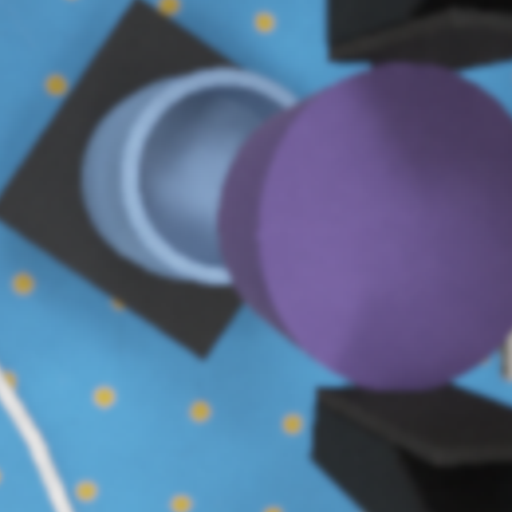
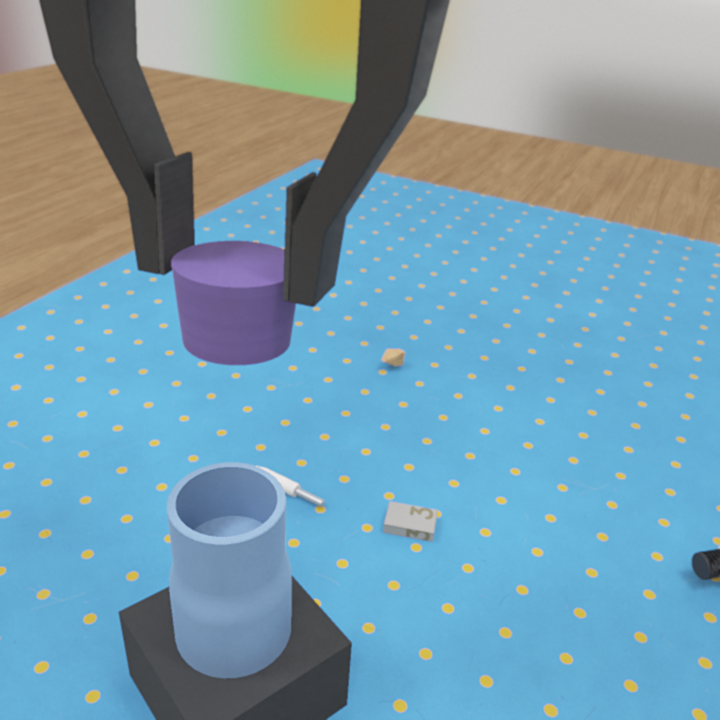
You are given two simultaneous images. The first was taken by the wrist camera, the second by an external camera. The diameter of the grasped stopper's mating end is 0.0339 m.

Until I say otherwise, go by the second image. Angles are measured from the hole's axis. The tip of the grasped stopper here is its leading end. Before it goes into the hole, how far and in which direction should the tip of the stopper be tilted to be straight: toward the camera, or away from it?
4° away from the camera

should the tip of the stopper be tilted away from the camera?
yes

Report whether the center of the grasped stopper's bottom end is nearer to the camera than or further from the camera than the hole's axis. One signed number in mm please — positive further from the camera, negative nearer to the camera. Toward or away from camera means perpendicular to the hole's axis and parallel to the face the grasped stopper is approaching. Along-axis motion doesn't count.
-2.5

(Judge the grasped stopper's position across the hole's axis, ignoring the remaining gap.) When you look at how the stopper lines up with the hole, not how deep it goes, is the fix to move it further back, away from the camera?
Yes

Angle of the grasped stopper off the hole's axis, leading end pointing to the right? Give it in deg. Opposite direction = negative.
-2
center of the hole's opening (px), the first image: (228, 176)
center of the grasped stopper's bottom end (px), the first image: (332, 220)
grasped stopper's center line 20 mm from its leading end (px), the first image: (396, 226)
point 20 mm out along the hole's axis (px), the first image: (252, 175)
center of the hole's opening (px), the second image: (227, 499)
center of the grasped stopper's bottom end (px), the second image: (237, 339)
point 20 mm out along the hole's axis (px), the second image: (224, 454)
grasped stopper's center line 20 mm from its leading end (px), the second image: (237, 276)
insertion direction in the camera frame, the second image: [-0.06, 0.84, 0.53]
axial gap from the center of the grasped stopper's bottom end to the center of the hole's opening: 65.4 mm
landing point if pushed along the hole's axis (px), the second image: (243, 503)
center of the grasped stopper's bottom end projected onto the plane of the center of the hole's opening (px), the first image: (229, 209)

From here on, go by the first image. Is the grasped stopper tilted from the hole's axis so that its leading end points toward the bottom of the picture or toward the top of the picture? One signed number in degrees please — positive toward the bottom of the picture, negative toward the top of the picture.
0
